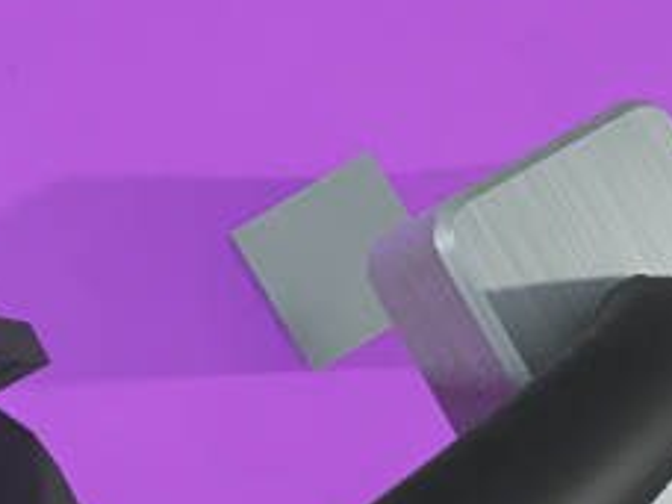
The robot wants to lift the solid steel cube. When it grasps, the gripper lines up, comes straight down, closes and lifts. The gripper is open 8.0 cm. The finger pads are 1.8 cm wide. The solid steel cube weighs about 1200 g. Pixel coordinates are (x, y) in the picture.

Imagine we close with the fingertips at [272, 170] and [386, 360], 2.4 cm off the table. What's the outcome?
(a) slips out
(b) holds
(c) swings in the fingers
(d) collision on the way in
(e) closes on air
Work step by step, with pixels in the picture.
Way in: clear.
The fingers overlap it by 3.0 cm from their tips.
Width at the pads: 5.3 cm
Once gripped, the pads press on it head-on.
Weight: about 1200 g
Center of mass: [333, 267], 0.1 cm horizontally from the middle of where it's gripped
The pads can hold that.
Answer: b
